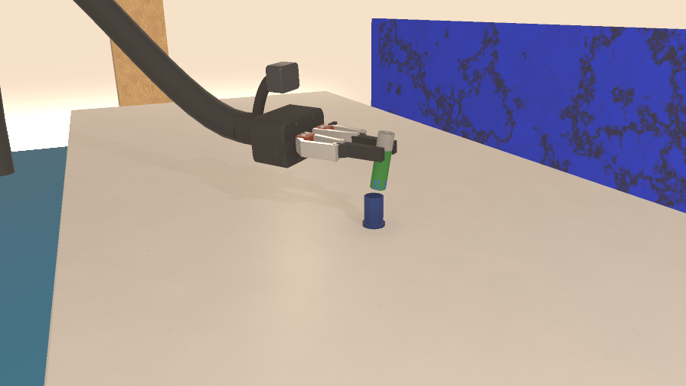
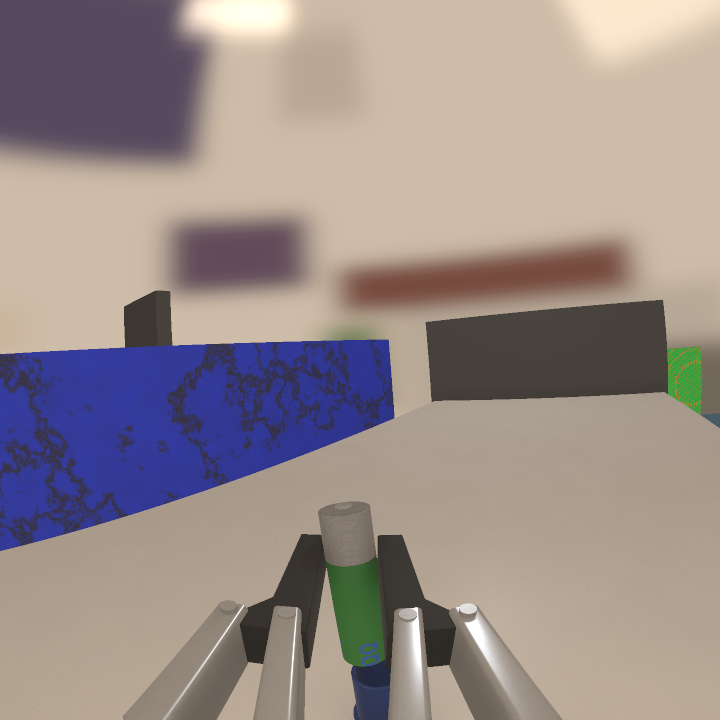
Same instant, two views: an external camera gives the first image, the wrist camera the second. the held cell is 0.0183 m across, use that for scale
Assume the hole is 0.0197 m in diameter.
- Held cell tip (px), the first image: x=377, y=187
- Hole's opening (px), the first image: x=373, y=195
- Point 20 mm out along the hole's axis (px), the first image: x=373, y=178
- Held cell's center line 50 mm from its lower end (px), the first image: x=384, y=145
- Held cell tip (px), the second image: x=366, y=653
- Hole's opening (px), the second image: x=378, y=669
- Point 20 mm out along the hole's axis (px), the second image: x=375, y=638
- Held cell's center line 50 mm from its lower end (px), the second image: x=349, y=546
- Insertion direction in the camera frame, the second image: [0.08, 1.00, 0.02]
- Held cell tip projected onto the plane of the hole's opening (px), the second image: x=367, y=666
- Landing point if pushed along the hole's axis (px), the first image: x=377, y=194

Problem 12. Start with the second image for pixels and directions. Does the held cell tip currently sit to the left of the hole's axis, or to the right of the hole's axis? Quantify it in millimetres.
Left, 4.3 mm

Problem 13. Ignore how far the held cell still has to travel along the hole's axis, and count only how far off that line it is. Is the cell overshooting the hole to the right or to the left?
left

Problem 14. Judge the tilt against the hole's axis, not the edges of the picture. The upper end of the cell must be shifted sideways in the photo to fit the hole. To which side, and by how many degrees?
Right, 2°

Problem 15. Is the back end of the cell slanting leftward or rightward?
It slants leftward.

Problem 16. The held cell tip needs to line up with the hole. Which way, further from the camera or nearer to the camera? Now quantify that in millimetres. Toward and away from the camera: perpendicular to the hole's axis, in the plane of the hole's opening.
Nearer, 2.7 mm

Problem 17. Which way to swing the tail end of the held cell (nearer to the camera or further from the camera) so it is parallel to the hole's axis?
Nearer

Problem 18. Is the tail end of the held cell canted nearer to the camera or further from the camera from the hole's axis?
Further
